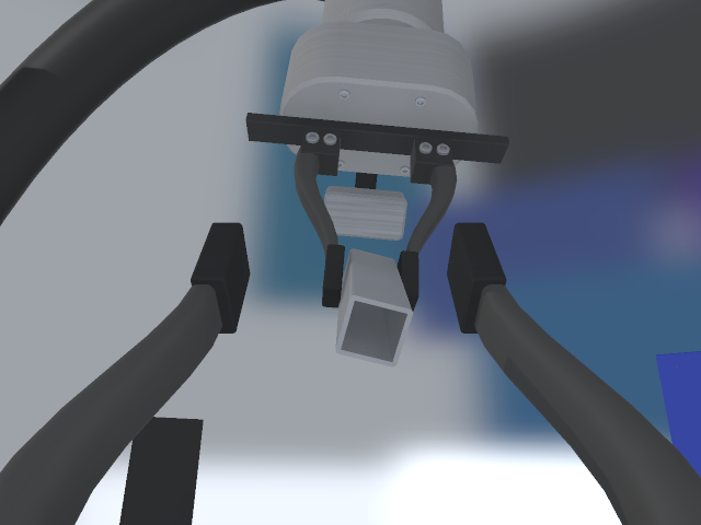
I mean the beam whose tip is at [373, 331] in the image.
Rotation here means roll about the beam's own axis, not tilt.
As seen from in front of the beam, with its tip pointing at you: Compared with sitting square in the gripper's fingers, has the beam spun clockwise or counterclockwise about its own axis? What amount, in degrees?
clockwise, 10 degrees

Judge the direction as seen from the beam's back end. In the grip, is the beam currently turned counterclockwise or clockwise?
counterclockwise

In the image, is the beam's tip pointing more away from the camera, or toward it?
toward

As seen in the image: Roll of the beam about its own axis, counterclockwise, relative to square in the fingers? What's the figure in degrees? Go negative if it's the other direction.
-10

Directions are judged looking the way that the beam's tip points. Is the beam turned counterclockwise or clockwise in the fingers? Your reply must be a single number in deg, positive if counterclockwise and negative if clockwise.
10
